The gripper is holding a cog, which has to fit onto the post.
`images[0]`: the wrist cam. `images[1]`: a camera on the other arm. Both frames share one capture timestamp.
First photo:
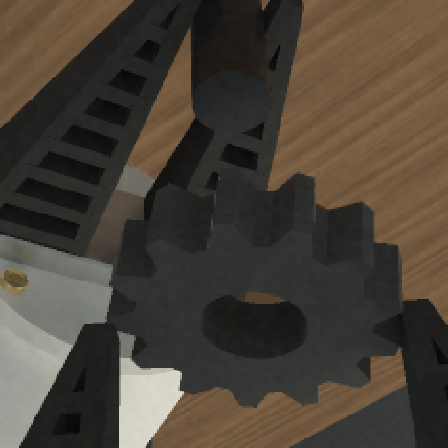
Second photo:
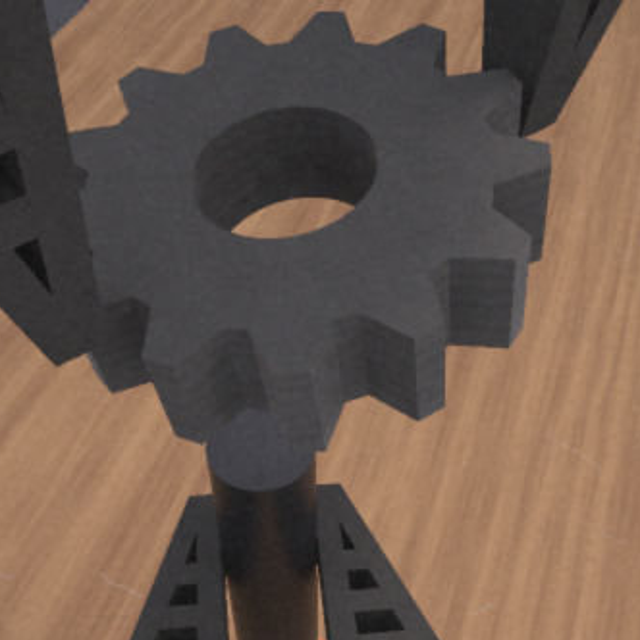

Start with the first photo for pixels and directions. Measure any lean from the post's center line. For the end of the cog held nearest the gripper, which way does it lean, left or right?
left
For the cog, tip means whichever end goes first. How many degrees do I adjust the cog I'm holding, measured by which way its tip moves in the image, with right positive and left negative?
-8°
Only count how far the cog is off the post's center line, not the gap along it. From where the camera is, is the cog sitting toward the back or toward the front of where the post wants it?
back
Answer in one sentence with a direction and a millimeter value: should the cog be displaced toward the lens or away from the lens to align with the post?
It should be displaced 5 mm toward the lens.
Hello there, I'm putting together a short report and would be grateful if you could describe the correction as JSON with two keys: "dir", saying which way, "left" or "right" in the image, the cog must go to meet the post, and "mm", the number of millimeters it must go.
{"dir": "left", "mm": 2}
